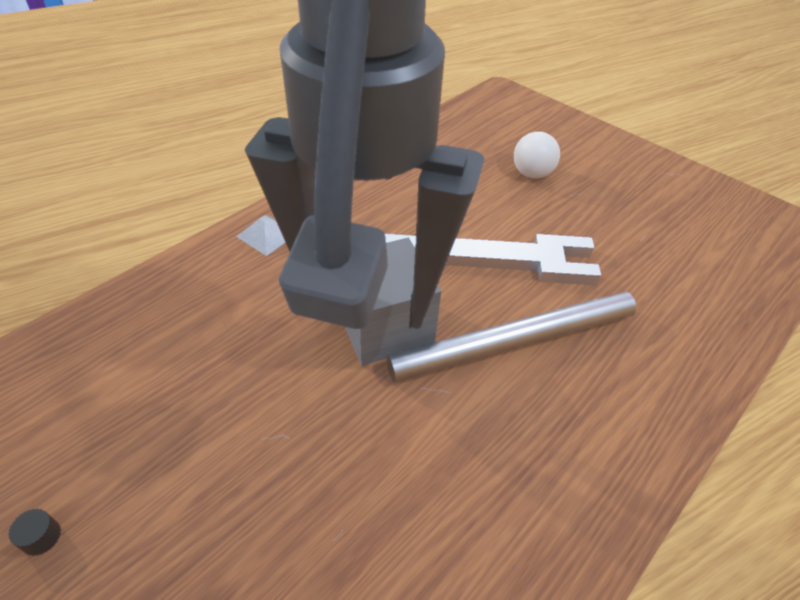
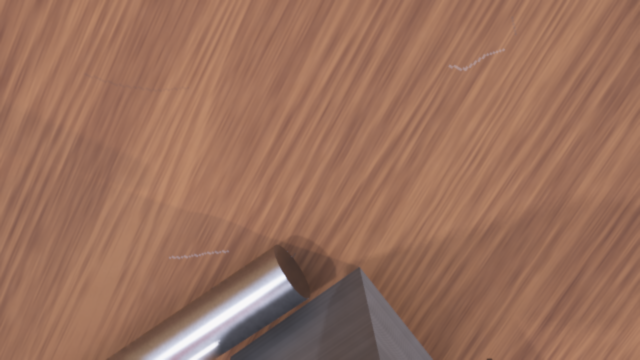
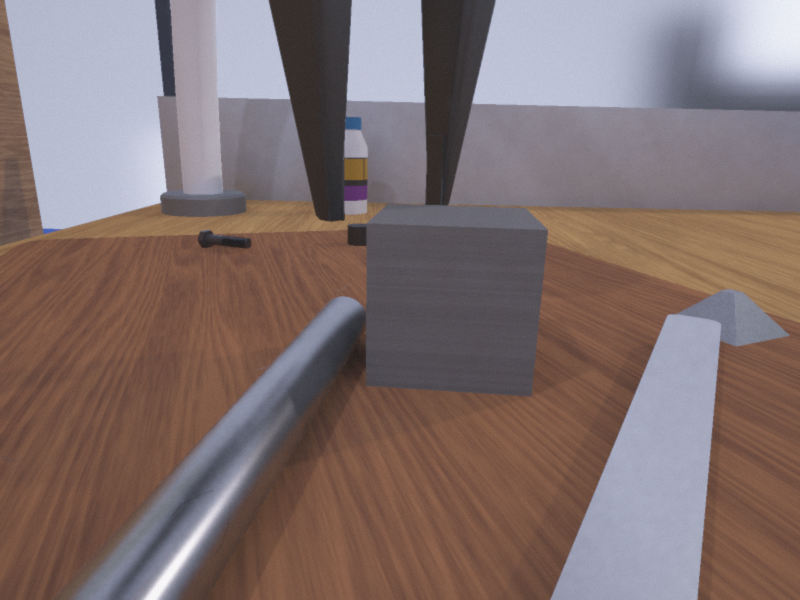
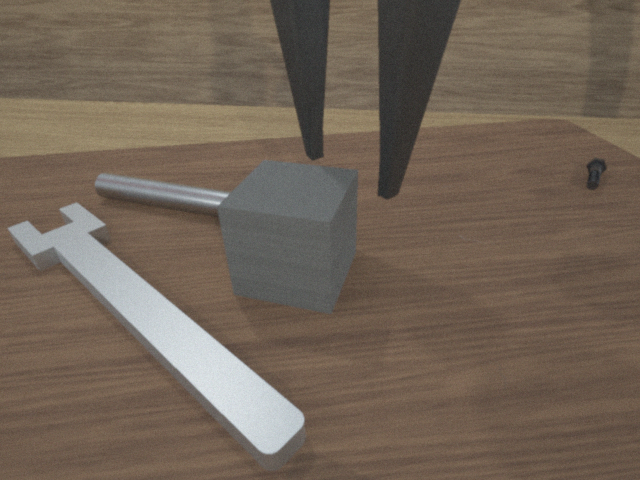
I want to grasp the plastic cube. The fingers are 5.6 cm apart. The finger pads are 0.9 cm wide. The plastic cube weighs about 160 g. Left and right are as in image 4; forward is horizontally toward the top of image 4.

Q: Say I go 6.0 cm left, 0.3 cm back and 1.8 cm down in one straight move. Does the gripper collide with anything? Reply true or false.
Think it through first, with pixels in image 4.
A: Path of the gripper's tip: [348, 174] to [243, 208]
Height above the table: 5.3 cm to 3.5 cm
After 1.6 cm, a finger hits the plastic cube at [345, 192].
Answer: true
